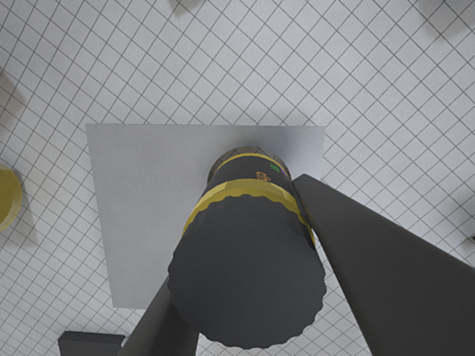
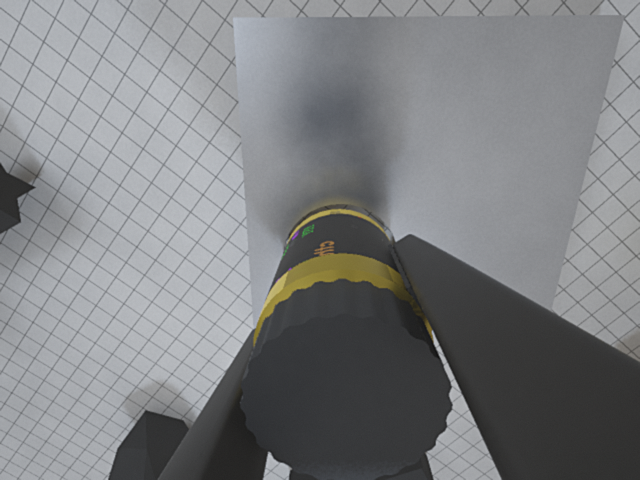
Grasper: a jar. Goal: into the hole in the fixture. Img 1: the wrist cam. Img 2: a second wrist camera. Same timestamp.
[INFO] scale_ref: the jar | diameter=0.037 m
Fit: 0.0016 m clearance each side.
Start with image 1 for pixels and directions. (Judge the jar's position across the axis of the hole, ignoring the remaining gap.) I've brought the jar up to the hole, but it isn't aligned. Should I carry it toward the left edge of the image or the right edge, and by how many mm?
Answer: The left edge, 1 mm

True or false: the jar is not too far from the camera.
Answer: False

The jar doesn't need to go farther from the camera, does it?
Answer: No, it doesn't.
